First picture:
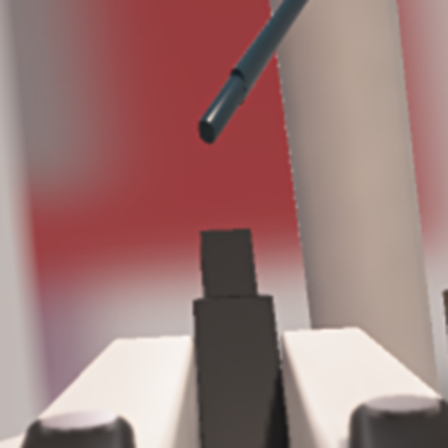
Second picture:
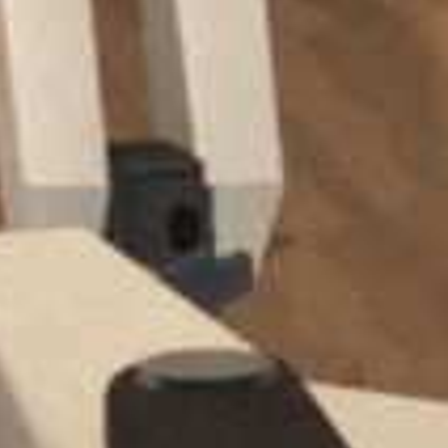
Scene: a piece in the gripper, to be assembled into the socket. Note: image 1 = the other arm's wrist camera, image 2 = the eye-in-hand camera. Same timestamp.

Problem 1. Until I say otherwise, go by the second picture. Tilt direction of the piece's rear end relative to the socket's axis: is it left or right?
left
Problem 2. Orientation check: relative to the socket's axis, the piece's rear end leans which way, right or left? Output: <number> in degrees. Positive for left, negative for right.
31.1
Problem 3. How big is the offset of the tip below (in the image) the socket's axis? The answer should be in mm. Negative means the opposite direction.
1.0
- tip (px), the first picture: [206, 132]
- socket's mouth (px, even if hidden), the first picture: [225, 250]
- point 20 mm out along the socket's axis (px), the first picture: [214, 130]
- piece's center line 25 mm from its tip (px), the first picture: [285, 16]
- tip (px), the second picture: [241, 272]
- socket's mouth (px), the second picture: [184, 229]
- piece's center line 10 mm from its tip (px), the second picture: [205, 289]
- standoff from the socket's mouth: 20.8 mm
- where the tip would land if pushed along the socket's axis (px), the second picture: [194, 239]
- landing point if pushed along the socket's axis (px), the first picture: [217, 256]
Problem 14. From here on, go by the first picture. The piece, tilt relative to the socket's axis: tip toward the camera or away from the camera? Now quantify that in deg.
away, 0.3°
